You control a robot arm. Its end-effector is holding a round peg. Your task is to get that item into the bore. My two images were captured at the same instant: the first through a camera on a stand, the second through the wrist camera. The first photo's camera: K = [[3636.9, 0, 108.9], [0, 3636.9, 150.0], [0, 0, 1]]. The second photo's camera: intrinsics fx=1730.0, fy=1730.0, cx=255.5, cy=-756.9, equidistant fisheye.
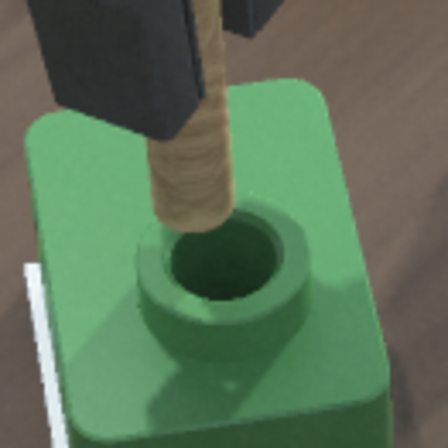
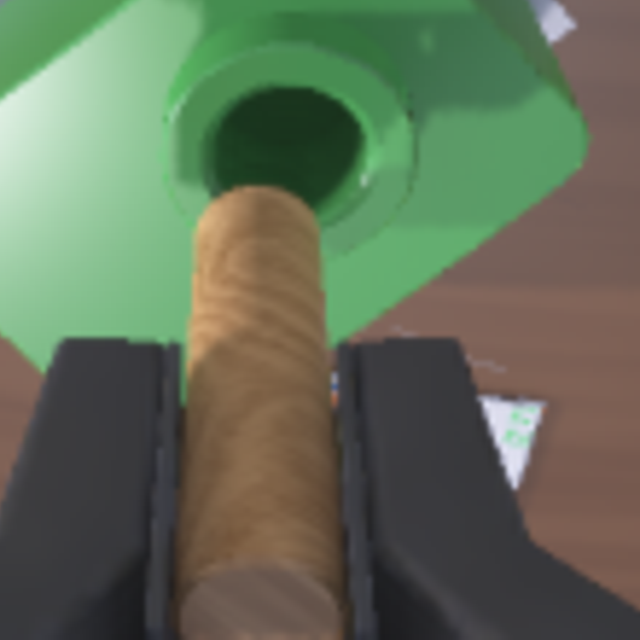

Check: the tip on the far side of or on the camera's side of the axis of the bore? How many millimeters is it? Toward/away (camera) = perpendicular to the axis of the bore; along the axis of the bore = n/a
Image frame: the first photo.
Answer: far side, 5 mm

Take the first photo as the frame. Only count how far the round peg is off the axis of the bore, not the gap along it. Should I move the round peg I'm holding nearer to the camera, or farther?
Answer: I should move it nearer.

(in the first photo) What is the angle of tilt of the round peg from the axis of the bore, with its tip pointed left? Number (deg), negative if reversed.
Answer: -0.4

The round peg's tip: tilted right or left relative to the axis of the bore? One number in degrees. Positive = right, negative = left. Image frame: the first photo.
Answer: 0.4

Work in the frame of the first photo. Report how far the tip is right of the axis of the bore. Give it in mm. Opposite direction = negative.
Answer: -3

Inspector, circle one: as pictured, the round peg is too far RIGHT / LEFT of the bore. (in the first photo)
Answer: Left
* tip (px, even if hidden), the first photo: [193, 204]
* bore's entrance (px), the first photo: [222, 254]
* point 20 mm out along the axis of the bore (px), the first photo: [215, 144]
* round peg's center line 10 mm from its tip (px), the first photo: [188, 149]
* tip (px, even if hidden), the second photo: [257, 235]
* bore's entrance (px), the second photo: [290, 159]
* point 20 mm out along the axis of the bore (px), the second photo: [297, 274]
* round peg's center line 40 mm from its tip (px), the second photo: [259, 528]
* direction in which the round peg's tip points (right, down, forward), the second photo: [0.00, 0.06, 1.00]
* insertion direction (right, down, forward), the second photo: [-0.01, 0.08, 1.00]
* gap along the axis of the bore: 3 mm
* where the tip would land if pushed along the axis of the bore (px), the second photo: [257, 216]
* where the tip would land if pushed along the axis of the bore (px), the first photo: [194, 223]

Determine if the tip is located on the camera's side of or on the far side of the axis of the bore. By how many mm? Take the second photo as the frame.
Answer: far side, 5 mm

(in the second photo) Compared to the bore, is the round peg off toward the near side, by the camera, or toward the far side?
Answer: Toward the far side, 5 mm.

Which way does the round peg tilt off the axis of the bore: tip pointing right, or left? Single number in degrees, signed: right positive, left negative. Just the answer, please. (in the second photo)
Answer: 0.4
